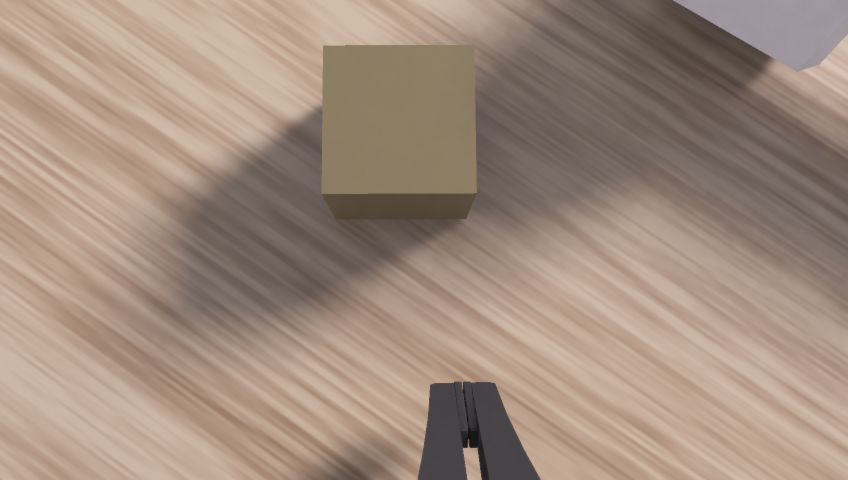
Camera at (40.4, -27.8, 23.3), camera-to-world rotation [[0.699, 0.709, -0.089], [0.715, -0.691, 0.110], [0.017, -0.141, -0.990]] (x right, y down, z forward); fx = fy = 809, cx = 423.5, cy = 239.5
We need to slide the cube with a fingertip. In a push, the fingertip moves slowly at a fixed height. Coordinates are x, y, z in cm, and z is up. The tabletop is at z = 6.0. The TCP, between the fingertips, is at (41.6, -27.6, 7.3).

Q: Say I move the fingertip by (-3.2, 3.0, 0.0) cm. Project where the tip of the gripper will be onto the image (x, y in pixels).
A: (457, 169)

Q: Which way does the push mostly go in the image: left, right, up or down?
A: up

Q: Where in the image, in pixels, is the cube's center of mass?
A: (399, 138)

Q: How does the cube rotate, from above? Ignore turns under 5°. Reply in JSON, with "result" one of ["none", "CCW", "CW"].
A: {"result": "CCW"}

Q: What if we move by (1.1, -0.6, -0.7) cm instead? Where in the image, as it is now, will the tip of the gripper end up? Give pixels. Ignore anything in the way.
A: (480, 449)

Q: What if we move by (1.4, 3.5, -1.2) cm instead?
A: (622, 319)
